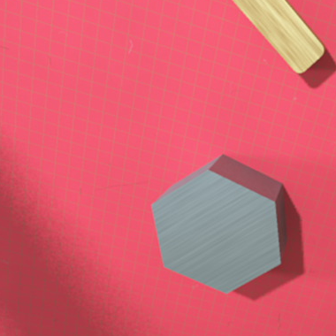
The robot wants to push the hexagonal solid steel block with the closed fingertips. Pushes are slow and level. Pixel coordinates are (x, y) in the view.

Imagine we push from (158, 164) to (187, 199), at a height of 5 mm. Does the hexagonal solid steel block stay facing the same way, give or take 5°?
No.
